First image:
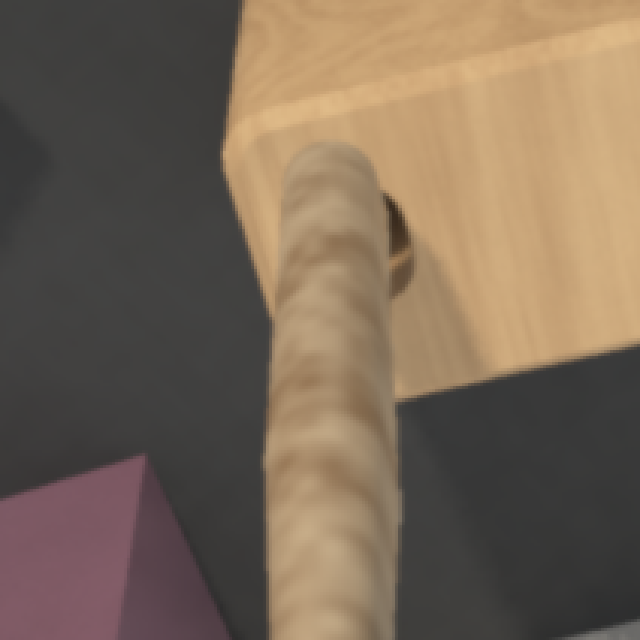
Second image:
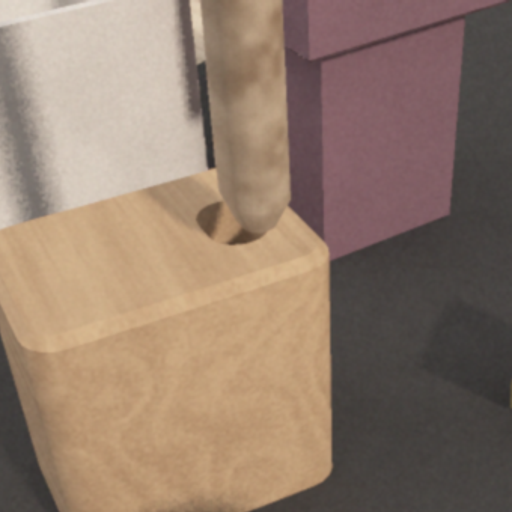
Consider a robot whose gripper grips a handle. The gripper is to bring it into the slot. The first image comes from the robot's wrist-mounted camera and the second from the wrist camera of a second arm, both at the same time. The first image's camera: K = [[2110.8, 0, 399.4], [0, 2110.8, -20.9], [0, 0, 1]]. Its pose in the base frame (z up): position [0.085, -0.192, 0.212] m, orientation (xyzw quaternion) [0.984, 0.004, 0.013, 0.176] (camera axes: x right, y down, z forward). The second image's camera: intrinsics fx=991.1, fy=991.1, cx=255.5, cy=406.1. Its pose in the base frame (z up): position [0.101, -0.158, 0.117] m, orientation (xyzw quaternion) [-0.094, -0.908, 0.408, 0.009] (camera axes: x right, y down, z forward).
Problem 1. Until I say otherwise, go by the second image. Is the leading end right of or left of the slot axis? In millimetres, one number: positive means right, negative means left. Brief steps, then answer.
Leading end at (255, 219), slot at (232, 222)
Gap along the axis ≈ 5.4 mm
Pushed straight in, it lands at (258, 253)
Its miss has a component of 23.5 px right
Scale that way ≈ 7.21 px/mm
Offset = 23.5 / 7.21 = 3.3 mm
Final answer: 3.3
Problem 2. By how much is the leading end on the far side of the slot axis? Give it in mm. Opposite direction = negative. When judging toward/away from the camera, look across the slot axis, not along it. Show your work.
The second image: leading end at (255, 219), slot at (232, 222)
The first image: leading end at (335, 180), slot at (360, 246)
Let g be the gap along the axis, d the offset away from the second image's camera, and s the offset to the right in the second image
s ≈ 3.3 mm
In the second image it looks 0.1 mm out along the axis: 0.86 g + 0.52 d - 0.01 s = 0.1
In the first image it looks -5.6 mm out along the axis: 0.46 g + 0.88 d - 0.13 s = -5.6
Solving: g = 5.4 mm, d = -8.7 mm
Final answer: -8.7
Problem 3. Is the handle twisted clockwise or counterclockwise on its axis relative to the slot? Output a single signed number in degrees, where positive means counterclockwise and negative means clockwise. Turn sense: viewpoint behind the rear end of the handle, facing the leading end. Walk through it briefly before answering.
Across its leading end, its midline runs from (239, 224) to (272, 214)
Matched to the slot, that would run from (239, 224) to (272, 214)
So it's rolled about 0°
Final answer: 0
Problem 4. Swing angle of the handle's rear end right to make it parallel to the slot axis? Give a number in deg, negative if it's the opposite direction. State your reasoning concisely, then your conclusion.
Leading end at (255, 219)
20 mm back along its center line: (245, 72)
If it were straight, that would be at (245, 72)
The difference has a component of 0.0 px left
At about 8.44 px/mm, that's 0.0 / 8.44 = 0.0 mm
Its rear end leans asin(0.0 / 20) = 0° that way
Final answer: 0
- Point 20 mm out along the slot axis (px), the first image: (361, 361)
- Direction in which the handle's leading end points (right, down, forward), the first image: [-0.02, -0.35, 0.94]
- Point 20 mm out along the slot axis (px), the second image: (220, 87)
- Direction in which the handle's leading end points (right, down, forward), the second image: [0.06, 0.74, 0.67]
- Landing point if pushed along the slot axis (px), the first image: (336, 154)
